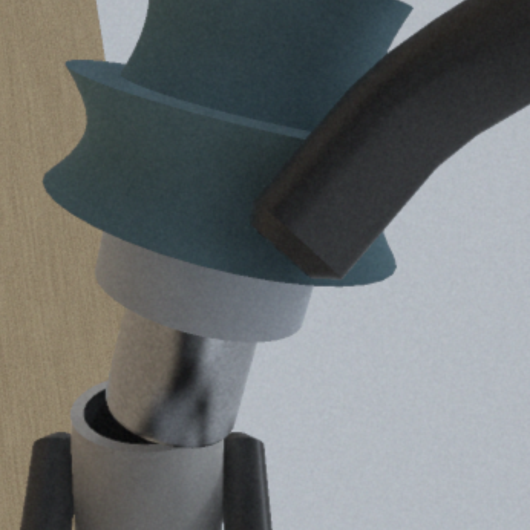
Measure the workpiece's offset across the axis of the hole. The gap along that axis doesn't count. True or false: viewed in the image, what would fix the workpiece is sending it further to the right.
False
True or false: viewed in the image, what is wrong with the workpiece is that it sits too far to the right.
True
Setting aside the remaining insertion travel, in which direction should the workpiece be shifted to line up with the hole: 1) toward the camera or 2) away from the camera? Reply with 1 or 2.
2
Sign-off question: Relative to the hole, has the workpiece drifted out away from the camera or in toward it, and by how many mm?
In toward the camera, 7.0 mm
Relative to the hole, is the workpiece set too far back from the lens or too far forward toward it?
Too far forward toward the lens, 7.0 mm.
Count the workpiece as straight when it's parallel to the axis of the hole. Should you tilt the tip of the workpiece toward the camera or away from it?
toward
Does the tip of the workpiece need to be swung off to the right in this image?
Yes.
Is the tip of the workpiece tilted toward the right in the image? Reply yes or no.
no
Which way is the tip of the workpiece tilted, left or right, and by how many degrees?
Left, 13 degrees
